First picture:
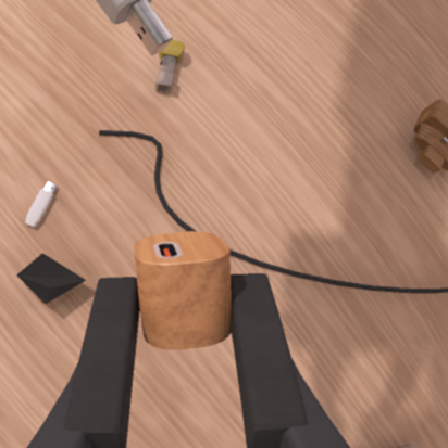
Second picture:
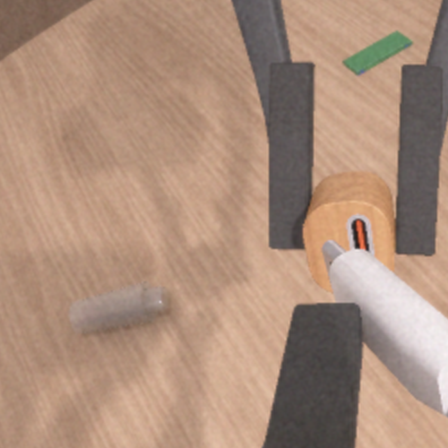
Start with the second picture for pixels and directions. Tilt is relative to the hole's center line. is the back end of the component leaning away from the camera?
no
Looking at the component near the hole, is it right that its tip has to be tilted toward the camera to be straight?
Yes
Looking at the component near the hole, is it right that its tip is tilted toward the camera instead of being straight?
No
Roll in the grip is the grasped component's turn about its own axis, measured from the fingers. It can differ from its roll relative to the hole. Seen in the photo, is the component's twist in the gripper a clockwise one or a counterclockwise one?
It's a counterclockwise twist.
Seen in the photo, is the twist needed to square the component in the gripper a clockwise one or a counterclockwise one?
It's a clockwise twist.
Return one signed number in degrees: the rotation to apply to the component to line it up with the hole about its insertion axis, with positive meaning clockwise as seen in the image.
4
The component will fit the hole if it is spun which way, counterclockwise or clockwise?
clockwise
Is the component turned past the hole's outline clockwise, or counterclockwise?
counterclockwise
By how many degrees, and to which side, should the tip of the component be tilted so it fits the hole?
27° to the right
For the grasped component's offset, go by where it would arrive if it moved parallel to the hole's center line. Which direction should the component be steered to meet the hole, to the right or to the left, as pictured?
It should be steered to the right.
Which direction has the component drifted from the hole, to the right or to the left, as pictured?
It has drifted to the left.
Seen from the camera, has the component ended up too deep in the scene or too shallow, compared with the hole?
Too shallow
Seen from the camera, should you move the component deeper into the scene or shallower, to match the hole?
Deeper
